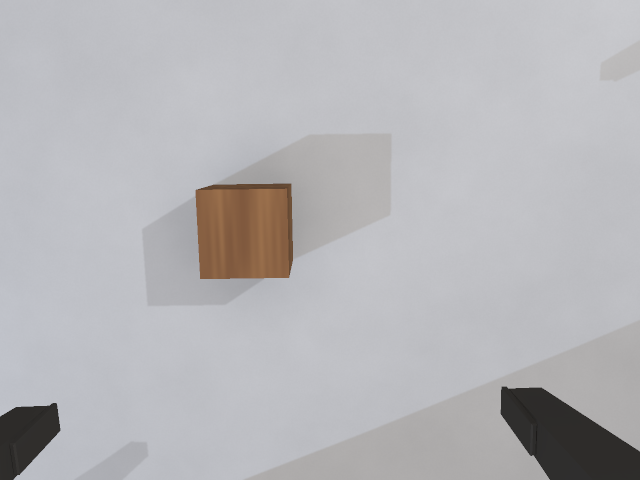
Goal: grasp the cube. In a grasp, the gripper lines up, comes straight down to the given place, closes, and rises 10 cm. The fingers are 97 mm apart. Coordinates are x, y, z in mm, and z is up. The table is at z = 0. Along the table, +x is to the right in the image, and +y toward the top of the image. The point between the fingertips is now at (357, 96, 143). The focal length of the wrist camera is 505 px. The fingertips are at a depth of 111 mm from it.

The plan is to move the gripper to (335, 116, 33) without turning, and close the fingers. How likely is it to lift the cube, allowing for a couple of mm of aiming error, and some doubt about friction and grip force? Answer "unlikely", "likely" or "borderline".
likely
